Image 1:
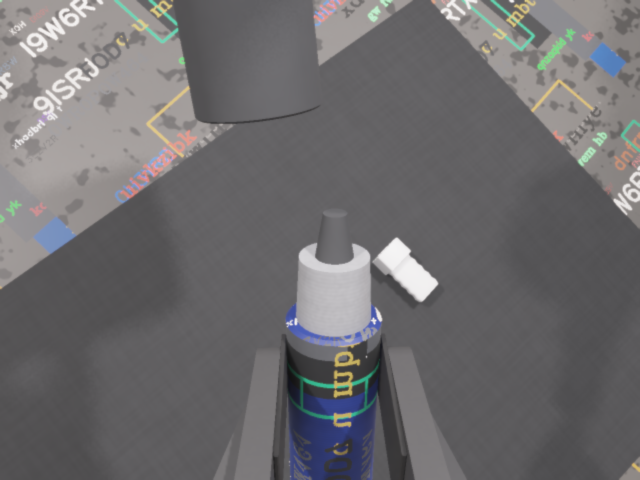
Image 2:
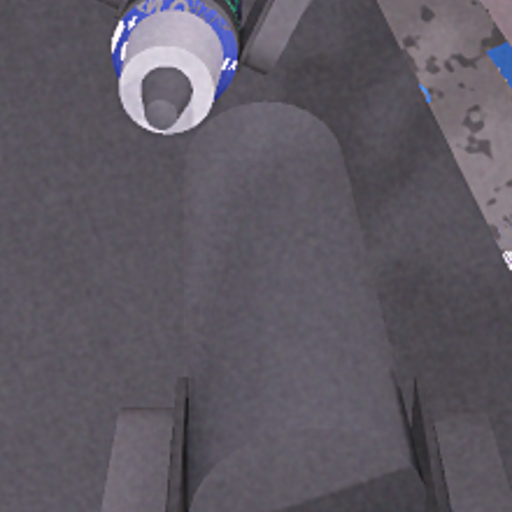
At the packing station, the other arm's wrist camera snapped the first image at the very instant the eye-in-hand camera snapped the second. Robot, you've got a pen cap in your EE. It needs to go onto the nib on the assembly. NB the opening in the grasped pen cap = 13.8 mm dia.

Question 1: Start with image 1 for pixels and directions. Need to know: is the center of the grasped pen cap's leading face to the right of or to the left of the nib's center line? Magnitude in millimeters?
11 mm left
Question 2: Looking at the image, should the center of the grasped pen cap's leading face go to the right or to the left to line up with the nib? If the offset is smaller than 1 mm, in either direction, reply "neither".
right
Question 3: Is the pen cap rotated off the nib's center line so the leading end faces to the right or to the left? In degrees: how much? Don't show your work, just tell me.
6 degrees right
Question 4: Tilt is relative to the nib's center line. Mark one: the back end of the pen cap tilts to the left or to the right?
left
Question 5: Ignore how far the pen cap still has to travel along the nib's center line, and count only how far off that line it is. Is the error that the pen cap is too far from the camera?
No
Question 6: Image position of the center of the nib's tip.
(335, 212)
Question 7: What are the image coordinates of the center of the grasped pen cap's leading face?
(259, 110)
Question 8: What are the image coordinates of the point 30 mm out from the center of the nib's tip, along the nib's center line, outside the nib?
(338, 3)
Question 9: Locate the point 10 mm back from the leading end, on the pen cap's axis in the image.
(247, 30)
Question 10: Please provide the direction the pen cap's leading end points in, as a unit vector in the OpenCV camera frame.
[0.10, 0.91, 0.39]
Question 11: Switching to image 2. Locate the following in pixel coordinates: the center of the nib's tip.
(161, 115)
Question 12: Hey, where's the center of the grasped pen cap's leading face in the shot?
(263, 173)
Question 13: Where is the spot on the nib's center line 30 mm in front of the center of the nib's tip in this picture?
(132, 243)
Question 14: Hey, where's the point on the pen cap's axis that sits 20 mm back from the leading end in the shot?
(278, 285)
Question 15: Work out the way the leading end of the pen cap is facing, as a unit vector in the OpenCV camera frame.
[-0.06, -0.50, 0.87]
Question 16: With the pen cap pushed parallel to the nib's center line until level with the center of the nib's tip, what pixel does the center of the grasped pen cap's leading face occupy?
(265, 107)
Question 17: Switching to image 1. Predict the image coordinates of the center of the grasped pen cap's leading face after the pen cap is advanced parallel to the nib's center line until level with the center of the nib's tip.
(264, 228)
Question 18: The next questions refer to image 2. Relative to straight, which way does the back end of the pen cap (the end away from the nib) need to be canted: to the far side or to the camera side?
Camera side
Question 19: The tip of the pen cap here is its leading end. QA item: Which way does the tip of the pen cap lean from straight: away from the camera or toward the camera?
The tip leans 3° toward the camera.
